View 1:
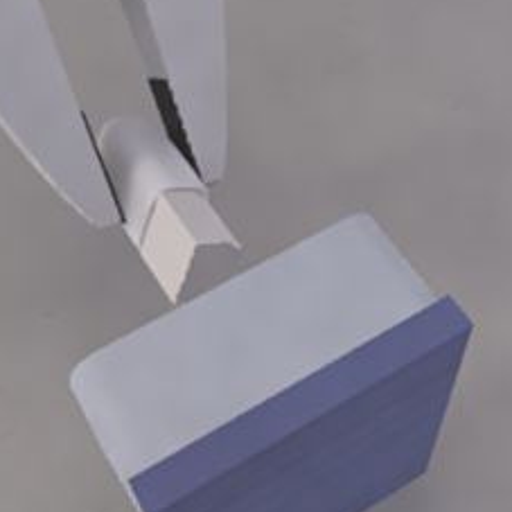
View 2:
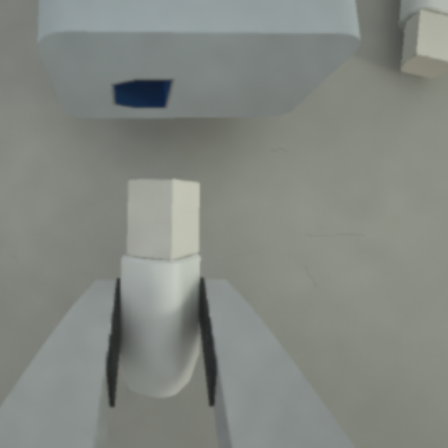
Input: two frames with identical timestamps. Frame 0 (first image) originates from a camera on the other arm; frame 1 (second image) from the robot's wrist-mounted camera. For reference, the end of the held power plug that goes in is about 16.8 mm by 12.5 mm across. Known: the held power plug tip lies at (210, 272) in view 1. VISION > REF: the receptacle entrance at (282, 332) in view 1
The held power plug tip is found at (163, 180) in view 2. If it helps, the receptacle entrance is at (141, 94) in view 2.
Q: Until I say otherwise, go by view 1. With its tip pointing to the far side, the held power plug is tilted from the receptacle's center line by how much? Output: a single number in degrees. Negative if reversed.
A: -9
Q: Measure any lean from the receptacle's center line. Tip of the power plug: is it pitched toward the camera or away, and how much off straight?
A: Toward, 9°
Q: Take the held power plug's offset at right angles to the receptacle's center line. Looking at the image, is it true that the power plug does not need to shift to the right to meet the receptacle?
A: No
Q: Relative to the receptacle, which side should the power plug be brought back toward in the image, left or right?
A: Right
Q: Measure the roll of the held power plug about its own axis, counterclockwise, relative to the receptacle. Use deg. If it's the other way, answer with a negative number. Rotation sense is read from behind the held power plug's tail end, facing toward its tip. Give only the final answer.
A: 30
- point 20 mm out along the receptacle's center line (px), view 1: (232, 262)
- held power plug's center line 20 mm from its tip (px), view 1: (169, 215)
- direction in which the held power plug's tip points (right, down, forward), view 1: [0.51, 0.69, -0.51]
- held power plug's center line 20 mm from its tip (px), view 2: (161, 264)
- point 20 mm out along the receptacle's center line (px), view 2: (143, 173)
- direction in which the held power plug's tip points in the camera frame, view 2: [0.02, -1.00, 0.05]
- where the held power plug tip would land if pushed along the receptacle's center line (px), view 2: (160, 97)
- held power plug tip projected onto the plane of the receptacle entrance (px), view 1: (262, 347)
